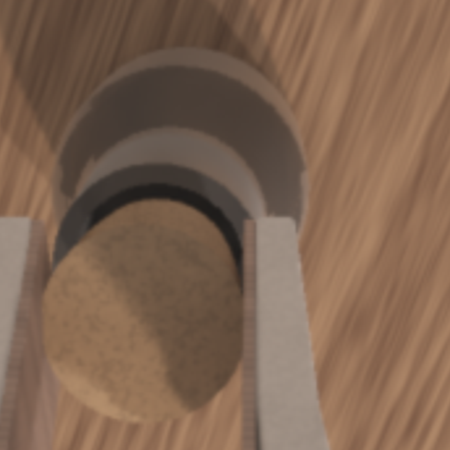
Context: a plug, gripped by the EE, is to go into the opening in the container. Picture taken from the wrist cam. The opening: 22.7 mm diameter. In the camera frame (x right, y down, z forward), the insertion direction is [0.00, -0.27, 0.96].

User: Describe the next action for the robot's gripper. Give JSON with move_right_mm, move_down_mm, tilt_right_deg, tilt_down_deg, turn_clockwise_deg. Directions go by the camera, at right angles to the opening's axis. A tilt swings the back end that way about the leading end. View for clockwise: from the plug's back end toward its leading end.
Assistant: {"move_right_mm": -0.2, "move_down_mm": 0.1, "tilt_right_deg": 0, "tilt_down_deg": 0, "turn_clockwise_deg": 0}
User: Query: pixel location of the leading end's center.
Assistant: (158, 274)
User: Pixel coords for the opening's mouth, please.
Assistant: (158, 268)
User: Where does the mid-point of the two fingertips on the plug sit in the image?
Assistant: (149, 289)
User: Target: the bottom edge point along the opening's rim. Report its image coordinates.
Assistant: (160, 351)
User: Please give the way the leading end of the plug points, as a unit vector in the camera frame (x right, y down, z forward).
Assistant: [0.00, -0.27, 0.96]
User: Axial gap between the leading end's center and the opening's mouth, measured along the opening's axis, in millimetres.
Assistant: Hard to tell when looking along the axis: roughly 0 to 8 mm. A look from the side would settle it.
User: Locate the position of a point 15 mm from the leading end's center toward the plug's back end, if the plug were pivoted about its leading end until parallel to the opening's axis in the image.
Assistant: (149, 305)
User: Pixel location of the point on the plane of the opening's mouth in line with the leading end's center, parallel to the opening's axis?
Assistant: (159, 267)
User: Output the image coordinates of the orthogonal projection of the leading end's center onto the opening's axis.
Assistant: (156, 275)
